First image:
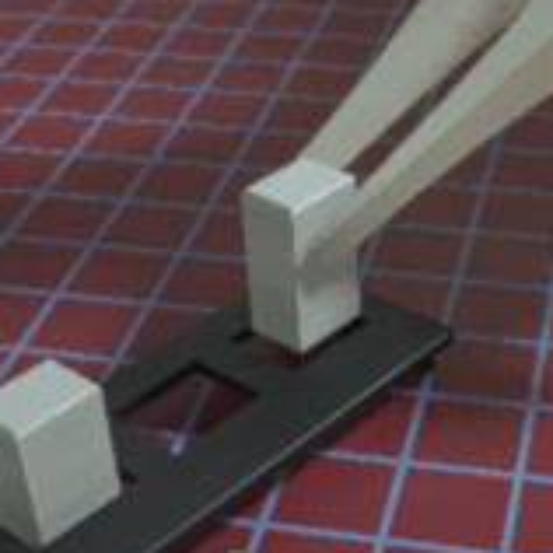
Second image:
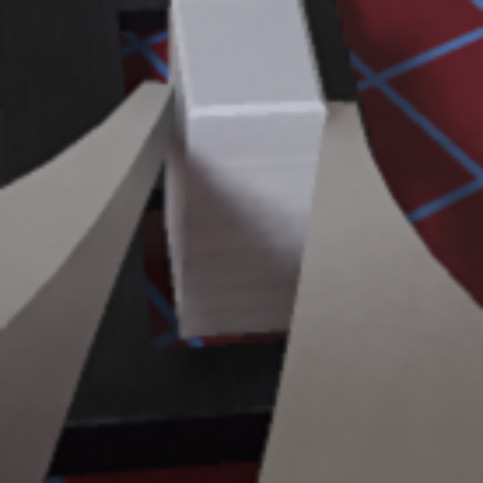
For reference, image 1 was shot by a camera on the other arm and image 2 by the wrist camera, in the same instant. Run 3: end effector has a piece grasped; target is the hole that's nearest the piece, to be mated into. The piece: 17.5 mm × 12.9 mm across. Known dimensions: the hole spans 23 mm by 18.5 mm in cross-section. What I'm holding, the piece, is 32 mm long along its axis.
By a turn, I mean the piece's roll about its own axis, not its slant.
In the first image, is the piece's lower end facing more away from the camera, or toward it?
Away
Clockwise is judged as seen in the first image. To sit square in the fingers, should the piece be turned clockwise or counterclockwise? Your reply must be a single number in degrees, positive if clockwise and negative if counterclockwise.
13
